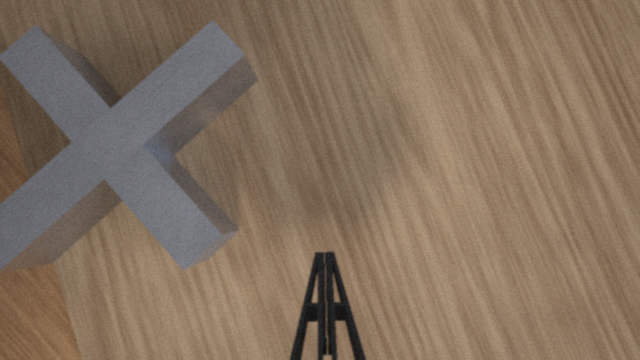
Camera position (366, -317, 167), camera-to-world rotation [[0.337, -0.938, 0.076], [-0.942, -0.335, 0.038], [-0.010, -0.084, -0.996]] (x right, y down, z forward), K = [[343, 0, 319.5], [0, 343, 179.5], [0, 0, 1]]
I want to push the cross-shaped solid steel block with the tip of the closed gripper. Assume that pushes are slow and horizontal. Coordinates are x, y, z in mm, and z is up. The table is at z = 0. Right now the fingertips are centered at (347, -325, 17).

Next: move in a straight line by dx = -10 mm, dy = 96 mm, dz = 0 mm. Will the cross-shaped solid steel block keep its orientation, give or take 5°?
No.

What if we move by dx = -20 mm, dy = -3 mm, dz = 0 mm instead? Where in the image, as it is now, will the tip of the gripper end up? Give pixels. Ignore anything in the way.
(315, 302)
